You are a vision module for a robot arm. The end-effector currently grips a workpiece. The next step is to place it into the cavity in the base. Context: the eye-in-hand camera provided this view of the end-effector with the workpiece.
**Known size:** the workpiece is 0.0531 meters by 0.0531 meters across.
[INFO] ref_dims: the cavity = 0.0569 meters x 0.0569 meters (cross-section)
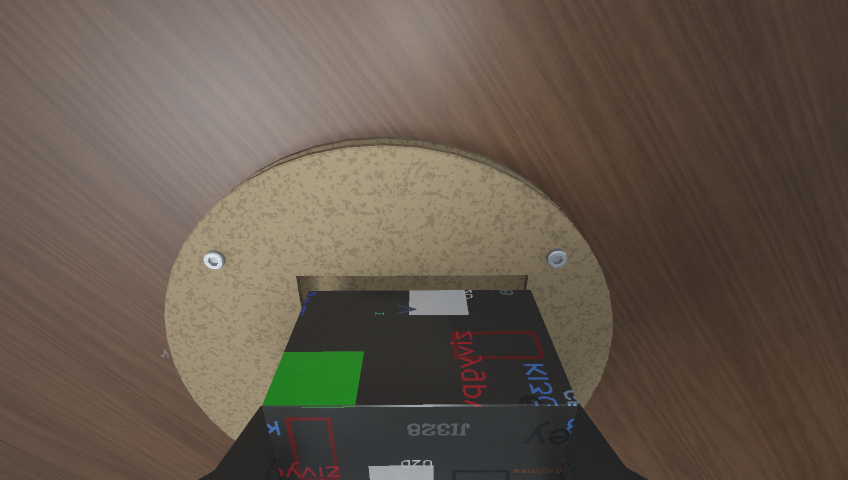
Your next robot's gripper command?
Shift the workpiece 1.9 mm left. Then guide it straight in.
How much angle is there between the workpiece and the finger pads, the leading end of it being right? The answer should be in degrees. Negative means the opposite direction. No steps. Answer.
0
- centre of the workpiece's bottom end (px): x=420, y=371
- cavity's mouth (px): x=413, y=362
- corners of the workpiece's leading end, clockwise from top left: x=309, y=290, x=530, y=289, x=509, y=436, x=331, y=437
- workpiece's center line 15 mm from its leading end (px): x=420, y=418
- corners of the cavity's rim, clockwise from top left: x=295, y=276, x=528, y=275, x=506, y=430, x=322, y=431
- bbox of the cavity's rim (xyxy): [295, 275, 528, 431]
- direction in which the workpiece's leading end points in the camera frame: [-0.01, -0.47, 0.88]
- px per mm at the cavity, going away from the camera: 2.7
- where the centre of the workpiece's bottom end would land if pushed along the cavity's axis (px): x=420, y=362
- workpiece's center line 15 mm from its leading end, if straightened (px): x=420, y=418
